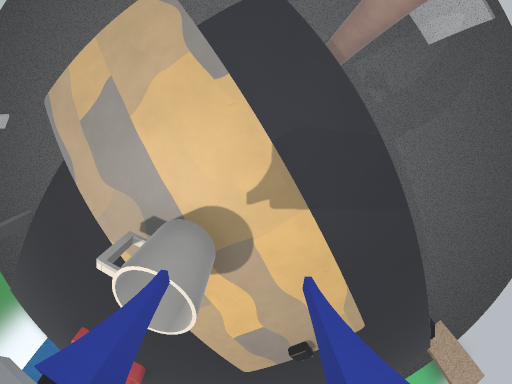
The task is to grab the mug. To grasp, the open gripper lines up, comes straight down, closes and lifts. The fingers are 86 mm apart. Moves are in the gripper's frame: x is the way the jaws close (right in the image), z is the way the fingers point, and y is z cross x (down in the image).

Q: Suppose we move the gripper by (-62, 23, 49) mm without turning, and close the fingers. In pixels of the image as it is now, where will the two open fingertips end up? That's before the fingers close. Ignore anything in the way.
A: (132, 256) and (217, 266)

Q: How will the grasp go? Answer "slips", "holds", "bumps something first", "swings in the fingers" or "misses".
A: bumps something first
